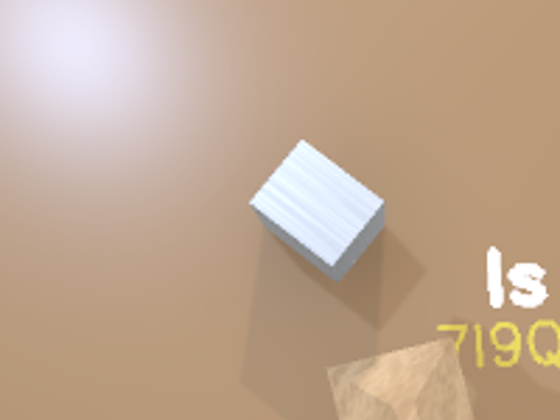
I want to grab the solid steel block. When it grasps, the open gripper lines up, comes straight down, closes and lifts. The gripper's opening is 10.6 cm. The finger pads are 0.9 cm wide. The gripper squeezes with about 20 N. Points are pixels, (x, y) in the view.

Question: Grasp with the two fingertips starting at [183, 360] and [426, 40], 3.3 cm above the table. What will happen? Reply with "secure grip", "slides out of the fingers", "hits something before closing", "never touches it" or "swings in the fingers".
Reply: never touches it
